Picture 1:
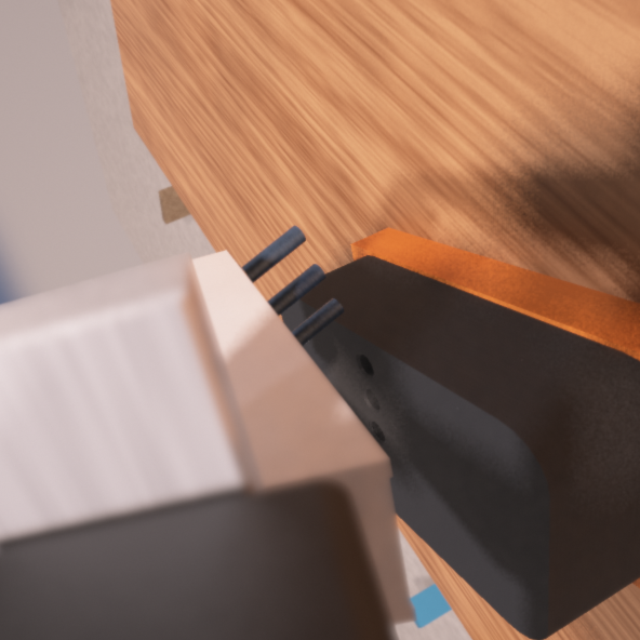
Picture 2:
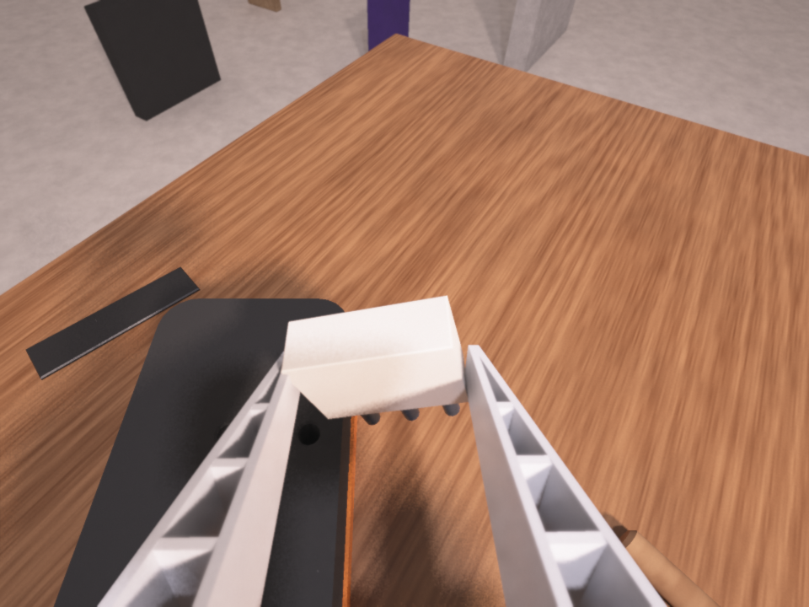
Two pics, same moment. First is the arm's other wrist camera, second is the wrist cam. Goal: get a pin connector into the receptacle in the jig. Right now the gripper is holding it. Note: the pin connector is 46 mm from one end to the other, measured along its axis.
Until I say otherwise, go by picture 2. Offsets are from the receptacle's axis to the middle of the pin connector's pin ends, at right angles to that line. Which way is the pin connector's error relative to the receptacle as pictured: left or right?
Right
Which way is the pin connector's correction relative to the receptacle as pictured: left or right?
Left
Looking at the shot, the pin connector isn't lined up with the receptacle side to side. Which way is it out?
Right
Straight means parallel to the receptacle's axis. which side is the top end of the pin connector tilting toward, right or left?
left
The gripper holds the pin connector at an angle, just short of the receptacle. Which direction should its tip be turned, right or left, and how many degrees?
Left, 16 degrees
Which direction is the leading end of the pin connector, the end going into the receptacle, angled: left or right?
right
